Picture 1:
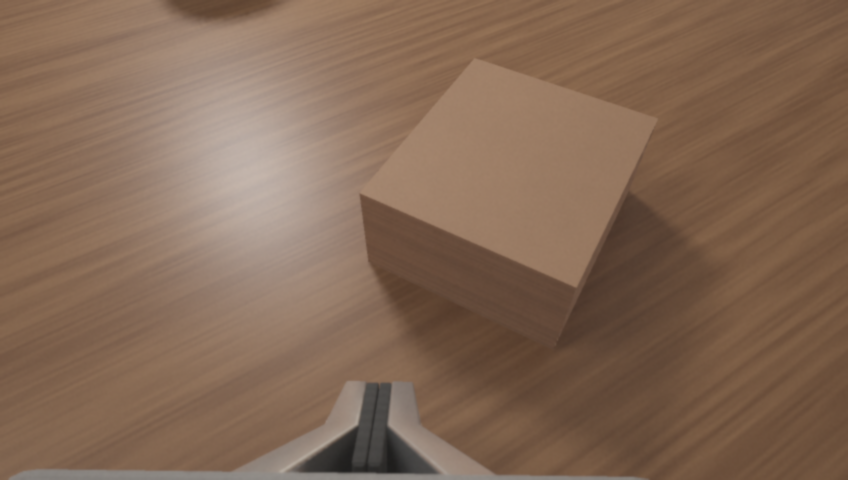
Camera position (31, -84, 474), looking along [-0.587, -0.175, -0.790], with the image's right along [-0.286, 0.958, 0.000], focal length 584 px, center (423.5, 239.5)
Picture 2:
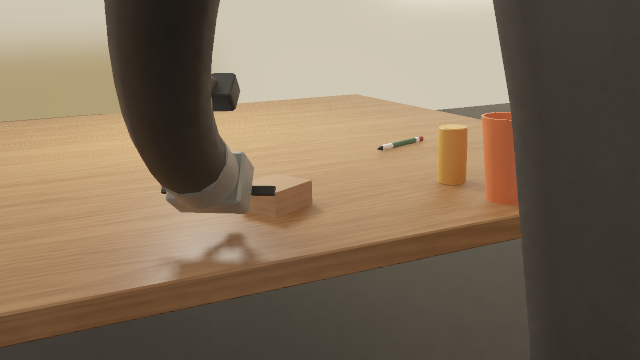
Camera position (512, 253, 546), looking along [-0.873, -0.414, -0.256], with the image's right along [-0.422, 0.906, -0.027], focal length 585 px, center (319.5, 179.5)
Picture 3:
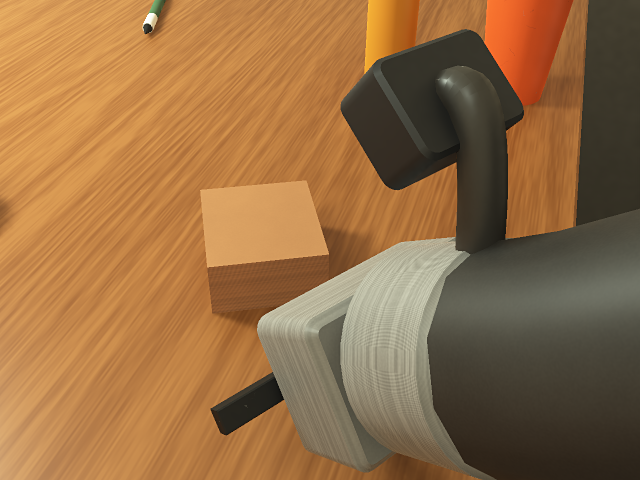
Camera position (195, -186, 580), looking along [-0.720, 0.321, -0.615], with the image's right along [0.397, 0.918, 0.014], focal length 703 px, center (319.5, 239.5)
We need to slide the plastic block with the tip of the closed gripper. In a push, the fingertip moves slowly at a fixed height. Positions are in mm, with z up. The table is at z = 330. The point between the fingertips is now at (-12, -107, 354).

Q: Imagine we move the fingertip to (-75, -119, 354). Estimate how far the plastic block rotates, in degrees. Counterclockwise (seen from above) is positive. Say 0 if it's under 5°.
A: -19

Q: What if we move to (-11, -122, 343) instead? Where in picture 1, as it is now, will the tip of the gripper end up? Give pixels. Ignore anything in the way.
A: (321, 412)

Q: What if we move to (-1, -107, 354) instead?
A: (361, 457)
